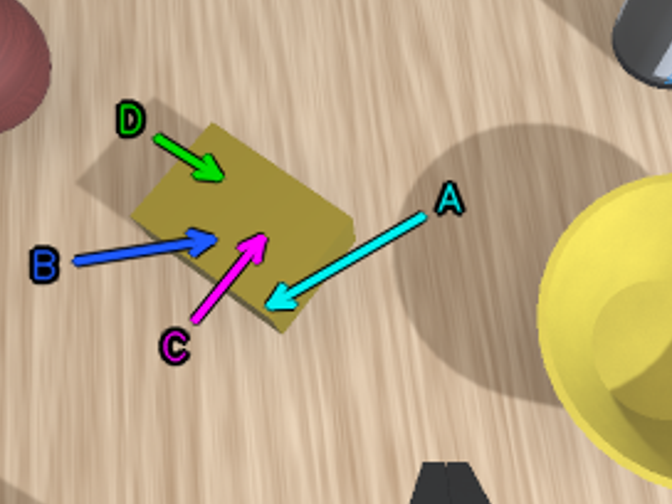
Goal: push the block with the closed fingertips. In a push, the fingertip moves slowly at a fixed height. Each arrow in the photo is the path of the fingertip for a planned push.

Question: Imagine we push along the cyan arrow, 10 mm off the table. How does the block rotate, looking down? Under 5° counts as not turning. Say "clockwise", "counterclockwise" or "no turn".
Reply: clockwise
